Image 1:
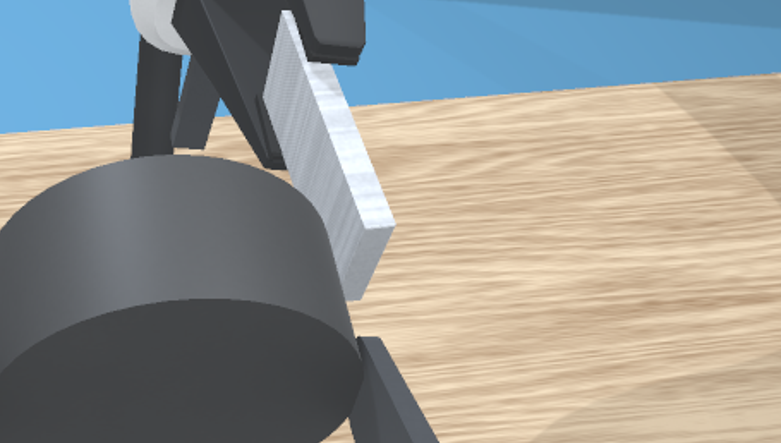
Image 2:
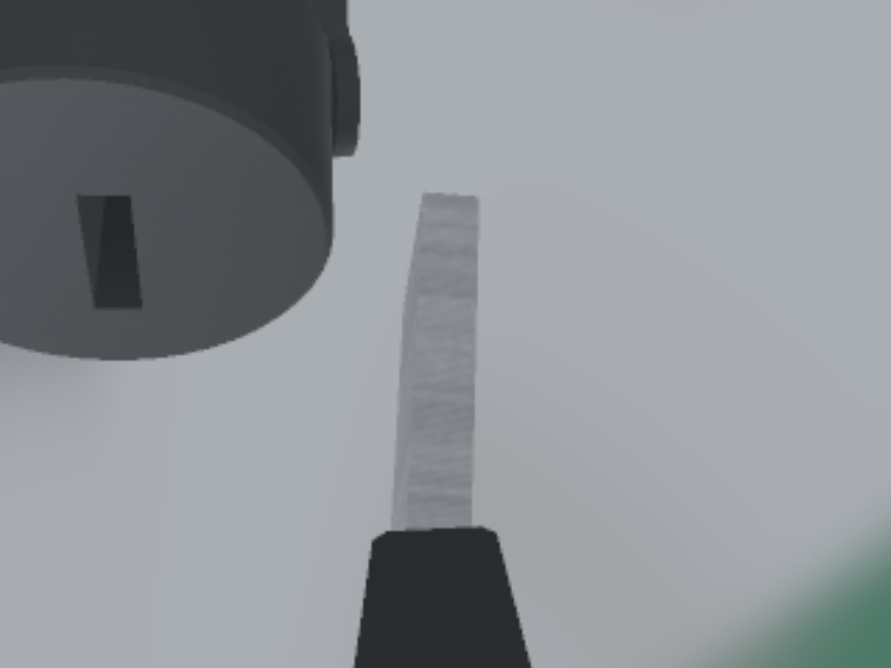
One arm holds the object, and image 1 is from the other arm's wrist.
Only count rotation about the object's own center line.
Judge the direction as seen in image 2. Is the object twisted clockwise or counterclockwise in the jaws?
Clockwise

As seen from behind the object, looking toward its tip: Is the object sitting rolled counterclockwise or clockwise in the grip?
Clockwise

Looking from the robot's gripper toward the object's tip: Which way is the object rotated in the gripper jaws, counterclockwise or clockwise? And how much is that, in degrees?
Clockwise, 7 deg
